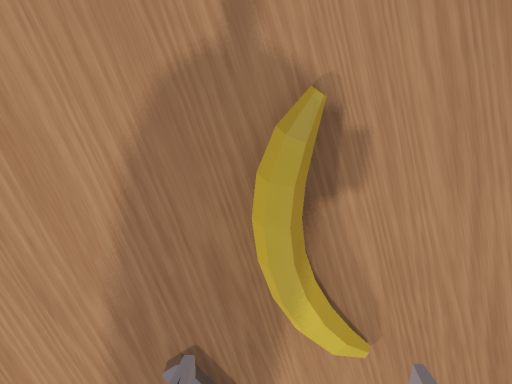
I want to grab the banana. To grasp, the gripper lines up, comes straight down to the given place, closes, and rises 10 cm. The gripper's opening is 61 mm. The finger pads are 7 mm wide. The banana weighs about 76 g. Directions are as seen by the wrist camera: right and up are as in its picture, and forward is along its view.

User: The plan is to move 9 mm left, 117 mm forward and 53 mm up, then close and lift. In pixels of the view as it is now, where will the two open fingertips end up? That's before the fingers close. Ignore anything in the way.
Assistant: [210, 185] and [317, 188]

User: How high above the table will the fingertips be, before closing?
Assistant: 10 mm

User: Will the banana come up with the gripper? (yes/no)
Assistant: yes
